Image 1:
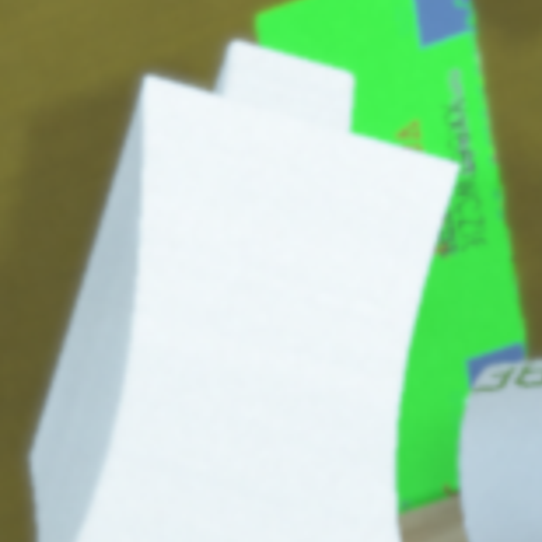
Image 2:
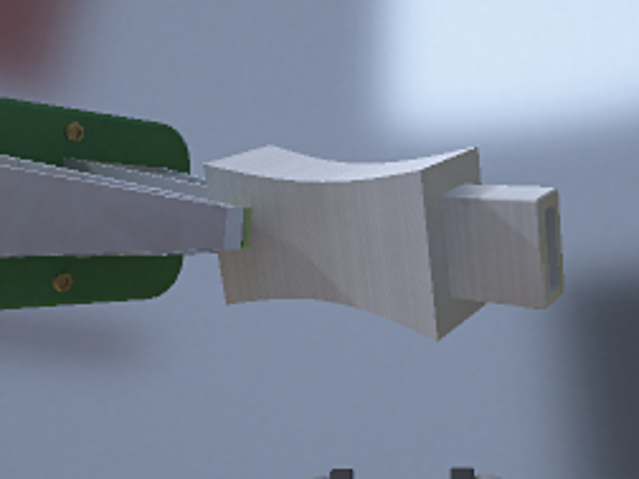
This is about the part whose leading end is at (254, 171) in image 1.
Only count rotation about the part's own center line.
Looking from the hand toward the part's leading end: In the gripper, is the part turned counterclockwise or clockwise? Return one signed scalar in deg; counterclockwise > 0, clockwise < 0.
-17
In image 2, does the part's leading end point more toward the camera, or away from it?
Toward
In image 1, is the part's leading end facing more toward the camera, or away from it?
Away
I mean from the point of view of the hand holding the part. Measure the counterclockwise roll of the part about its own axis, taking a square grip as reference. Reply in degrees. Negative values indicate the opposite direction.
-17
